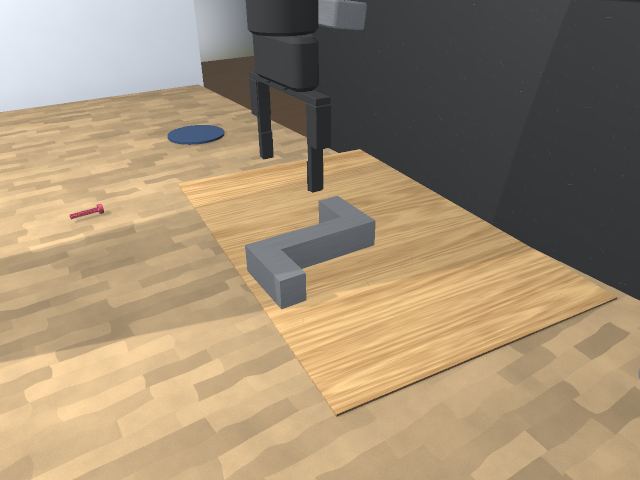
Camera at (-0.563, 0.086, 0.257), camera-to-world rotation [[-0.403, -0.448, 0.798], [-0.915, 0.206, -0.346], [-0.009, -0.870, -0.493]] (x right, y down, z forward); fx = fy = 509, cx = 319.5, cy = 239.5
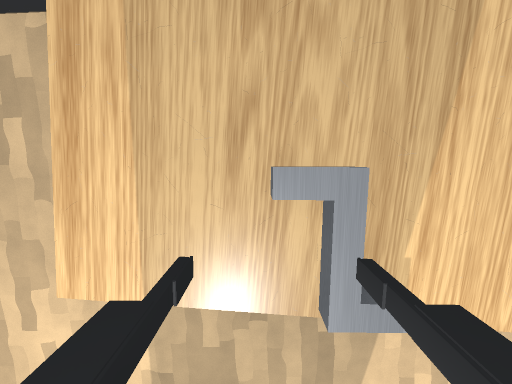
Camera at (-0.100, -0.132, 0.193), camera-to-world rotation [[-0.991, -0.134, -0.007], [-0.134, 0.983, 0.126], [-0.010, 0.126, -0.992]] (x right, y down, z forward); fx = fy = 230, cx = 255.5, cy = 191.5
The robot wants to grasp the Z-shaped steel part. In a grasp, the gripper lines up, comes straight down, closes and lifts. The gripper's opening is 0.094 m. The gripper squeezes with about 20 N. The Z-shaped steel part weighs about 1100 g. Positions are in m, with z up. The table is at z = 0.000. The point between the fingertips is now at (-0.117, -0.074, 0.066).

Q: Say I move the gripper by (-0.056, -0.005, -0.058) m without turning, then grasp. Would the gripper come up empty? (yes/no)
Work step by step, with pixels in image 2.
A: Open fingertips: (280, 238) and (394, 239)
Their height above the table: 0.009 m
Way in: clear.
The fingers overlap it by 0.019 m from their tips.
Width at the pads: 0.023 m
Once gripped, the pads press on it head-on.
Weight: about 1100 g
Center of mass: (341, 246), 0.005 m horizontally from the middle of where it's gripped
The pads can hold that.
Answer: no
